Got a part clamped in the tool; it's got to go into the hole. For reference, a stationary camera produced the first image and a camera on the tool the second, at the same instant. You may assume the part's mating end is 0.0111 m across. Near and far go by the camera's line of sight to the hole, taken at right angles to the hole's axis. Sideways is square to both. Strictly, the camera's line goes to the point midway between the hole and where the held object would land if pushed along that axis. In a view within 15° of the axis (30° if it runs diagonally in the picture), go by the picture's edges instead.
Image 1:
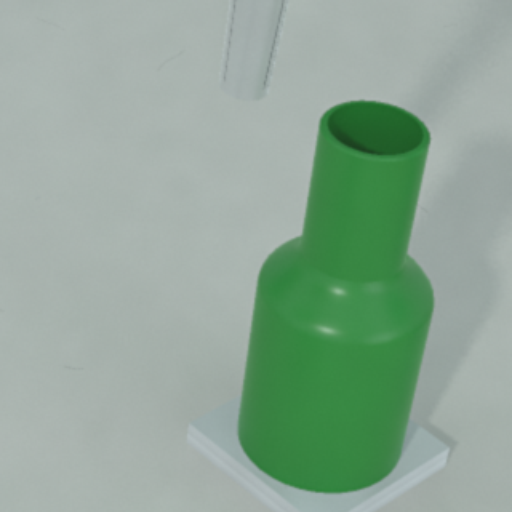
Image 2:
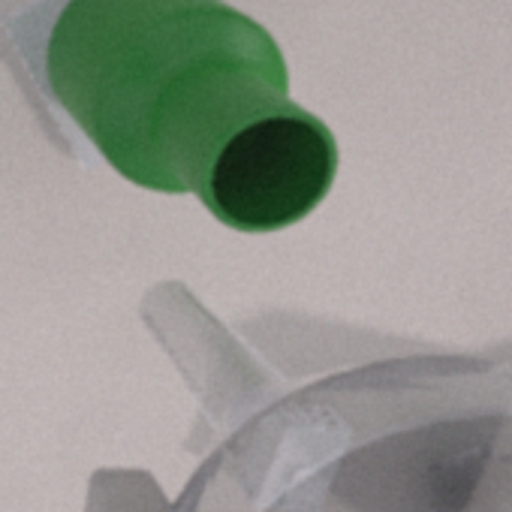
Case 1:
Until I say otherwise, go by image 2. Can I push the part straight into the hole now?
No. Tilt the part's rear end 2.7° to the left, pivoting on its tip. Move the part 23.6 mm to the right and 6.6 mm nearer to the camera. Then slide it straight in.
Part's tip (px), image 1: (243, 86)
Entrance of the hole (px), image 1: (375, 128)
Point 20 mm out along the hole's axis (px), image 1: (394, 25)
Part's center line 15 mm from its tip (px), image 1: (257, 10)
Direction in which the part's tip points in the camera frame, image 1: [-0.16, 0.75, 0.64]
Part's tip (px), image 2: (167, 306)
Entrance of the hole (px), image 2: (270, 172)
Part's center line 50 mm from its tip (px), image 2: (318, 485)
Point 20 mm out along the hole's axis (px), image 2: (331, 225)
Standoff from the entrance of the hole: 1.2 mm
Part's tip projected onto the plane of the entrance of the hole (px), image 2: (165, 303)
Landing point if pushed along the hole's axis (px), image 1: (243, 92)
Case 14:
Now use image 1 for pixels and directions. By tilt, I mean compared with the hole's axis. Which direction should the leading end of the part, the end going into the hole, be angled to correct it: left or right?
right
